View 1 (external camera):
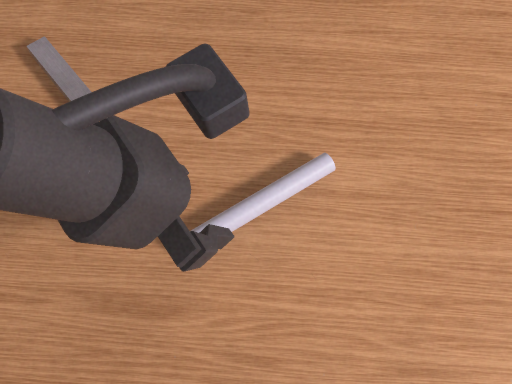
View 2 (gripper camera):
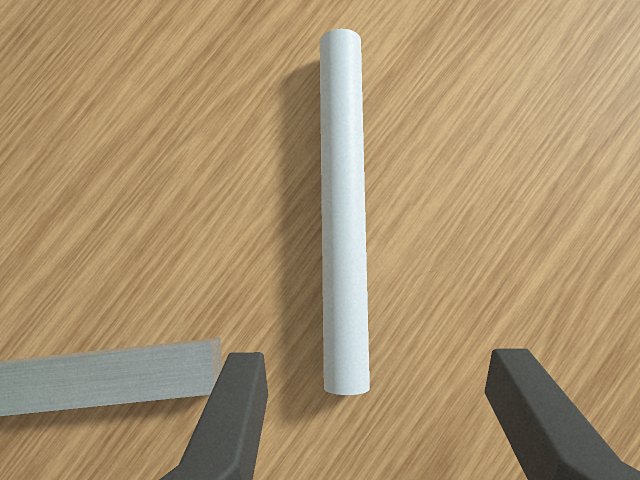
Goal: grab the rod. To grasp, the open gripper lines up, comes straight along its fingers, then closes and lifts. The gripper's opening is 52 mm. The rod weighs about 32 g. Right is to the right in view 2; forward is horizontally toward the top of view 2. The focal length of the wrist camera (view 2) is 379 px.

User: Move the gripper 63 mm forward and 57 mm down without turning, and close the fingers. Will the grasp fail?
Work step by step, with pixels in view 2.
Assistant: Open fingertips: (292, 181) and (421, 177)
Their height above the table: 12 mm
Way in: clear.
The fingers overlap it by 11 mm from their tips.
Width at the pads: 16 mm
Once gripped, the pads press on it head-on.
Weight: about 32 g
Center of mass: (343, 206)
The pads can hold that.
Answer: No.

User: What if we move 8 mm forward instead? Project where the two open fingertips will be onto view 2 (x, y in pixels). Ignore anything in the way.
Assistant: (266, 339) and (486, 336)

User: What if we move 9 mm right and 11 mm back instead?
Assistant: (305, 425) and (532, 423)
